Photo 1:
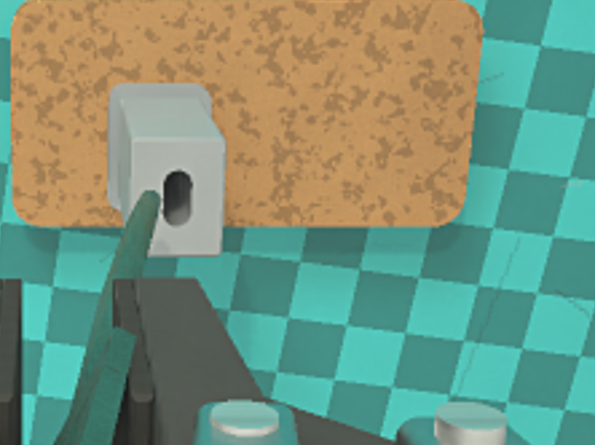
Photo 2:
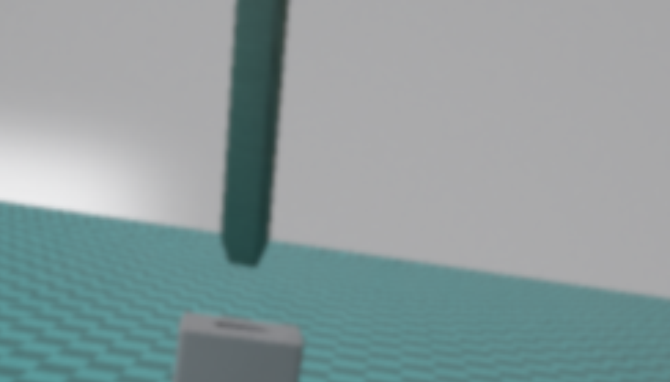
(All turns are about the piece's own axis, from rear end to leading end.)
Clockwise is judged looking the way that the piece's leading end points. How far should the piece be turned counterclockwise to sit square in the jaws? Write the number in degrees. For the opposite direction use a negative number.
25
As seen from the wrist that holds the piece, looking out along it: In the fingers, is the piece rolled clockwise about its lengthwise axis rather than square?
yes
